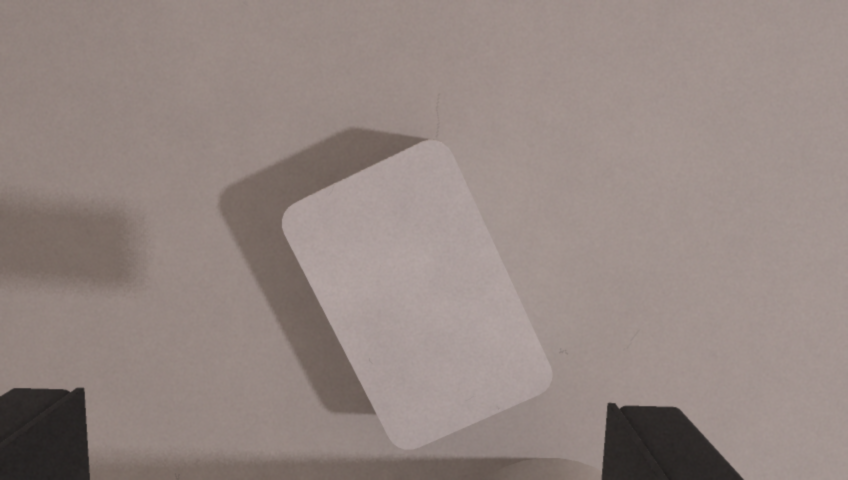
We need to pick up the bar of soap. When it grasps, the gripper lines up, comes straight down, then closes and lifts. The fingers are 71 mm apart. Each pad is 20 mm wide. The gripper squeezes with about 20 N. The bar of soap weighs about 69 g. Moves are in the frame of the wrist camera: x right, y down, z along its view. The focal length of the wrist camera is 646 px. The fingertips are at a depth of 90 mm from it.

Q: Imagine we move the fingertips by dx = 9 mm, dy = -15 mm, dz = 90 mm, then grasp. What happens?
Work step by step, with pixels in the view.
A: Open fingertips: (291, 292) and (545, 299)
Their height above the table: 19 mm
Way in: clear.
The fingers overlap it by 4 mm from their tips.
Width at the pads: 65 mm
Once gripped, the pads press on it about 15° from head-on.
Weight: about 69 g
Center of mass: (420, 291), 1 mm horizontally from the middle of where it's gripped
The pads can hold that.
Answer: It's held firmly, and lifts cleanly.

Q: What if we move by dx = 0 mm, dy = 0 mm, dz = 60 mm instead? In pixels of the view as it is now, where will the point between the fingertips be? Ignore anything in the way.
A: (376, 374)

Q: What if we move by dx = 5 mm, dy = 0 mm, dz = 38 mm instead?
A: (394, 397)

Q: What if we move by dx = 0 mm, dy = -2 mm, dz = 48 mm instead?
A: (372, 376)

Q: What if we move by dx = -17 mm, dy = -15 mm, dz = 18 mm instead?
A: (257, 338)
